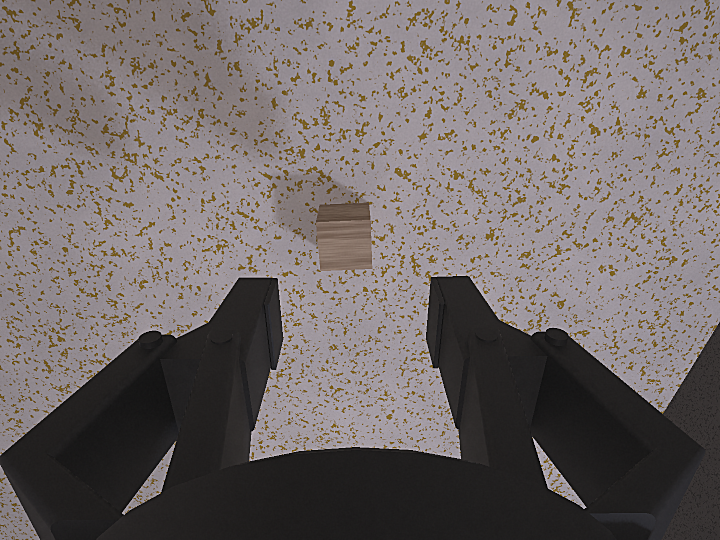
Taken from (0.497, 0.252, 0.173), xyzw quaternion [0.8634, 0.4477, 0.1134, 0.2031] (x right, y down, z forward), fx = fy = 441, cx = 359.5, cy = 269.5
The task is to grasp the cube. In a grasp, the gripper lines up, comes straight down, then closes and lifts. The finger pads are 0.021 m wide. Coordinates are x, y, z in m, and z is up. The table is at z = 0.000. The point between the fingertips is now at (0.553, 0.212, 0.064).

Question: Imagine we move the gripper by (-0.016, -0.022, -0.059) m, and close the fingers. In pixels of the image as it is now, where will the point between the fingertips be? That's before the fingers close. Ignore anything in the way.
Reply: (287, 231)

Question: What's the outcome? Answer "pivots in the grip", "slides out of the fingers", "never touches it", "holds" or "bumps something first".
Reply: bumps something first

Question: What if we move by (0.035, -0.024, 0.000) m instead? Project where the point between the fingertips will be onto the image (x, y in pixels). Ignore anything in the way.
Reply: (355, 416)

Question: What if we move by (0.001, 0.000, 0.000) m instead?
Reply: (356, 311)

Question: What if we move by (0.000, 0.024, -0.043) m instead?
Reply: (406, 214)

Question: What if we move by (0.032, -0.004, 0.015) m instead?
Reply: (405, 419)
